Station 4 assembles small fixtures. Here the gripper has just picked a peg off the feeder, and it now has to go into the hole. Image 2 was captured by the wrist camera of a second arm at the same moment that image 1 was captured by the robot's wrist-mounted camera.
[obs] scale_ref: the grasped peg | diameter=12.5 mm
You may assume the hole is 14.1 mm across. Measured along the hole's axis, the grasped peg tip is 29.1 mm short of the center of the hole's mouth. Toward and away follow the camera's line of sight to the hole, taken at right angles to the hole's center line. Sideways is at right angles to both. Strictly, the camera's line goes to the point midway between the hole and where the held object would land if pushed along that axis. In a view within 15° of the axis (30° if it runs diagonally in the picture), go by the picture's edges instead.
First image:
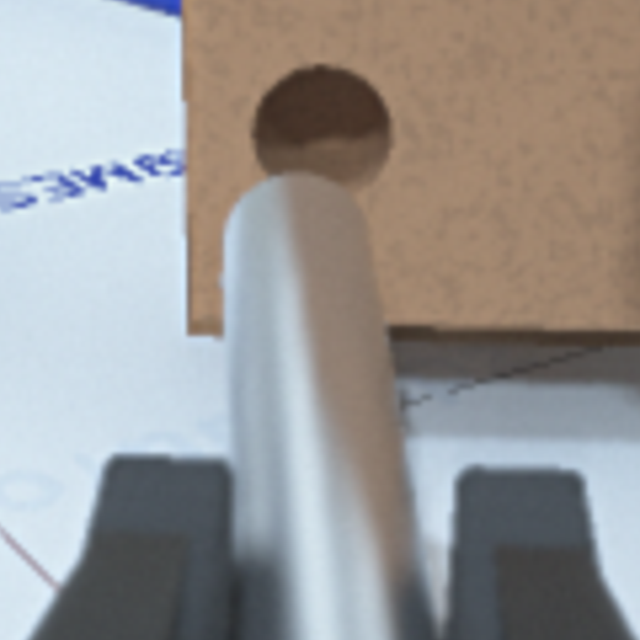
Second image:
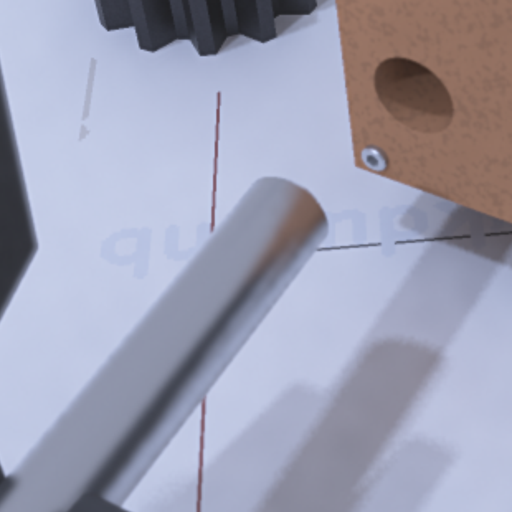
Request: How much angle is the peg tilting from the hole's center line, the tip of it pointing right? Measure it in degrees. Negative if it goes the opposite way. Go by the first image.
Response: -3
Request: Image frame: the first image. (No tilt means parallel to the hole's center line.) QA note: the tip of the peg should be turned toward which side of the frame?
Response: Right
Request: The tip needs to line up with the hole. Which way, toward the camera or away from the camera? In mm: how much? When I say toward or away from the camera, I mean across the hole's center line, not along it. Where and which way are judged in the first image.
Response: away, 1.0 mm
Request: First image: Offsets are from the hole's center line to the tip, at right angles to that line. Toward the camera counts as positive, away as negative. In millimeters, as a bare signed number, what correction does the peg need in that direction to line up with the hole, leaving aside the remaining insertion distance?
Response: -1.0
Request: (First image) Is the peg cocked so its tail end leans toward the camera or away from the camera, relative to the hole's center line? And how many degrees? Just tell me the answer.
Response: 0°
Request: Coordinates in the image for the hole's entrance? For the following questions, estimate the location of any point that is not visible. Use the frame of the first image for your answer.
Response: [322, 135]
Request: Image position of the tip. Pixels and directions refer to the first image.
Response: [296, 237]
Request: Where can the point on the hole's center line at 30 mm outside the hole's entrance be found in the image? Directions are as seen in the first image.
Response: [319, 253]
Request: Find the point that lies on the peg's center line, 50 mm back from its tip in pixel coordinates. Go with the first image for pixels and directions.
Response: [324, 544]
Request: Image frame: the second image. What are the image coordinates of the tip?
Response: [294, 205]
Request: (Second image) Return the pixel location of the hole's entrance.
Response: [413, 95]
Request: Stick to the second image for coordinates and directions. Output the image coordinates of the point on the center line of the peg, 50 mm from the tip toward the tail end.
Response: [76, 477]
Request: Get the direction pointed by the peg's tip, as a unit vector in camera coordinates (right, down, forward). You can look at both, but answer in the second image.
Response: [0.40, -0.64, 0.66]
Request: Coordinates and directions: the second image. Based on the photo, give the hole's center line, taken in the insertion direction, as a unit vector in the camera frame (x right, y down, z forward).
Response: [0.45, -0.62, 0.64]
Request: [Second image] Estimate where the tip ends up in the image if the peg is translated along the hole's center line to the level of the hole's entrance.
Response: [401, 86]
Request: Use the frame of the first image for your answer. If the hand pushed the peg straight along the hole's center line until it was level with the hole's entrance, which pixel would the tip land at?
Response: [302, 125]
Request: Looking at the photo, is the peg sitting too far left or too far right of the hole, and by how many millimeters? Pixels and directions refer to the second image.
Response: Too far left, 2.2 mm
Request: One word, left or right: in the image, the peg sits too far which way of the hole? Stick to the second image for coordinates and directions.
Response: left
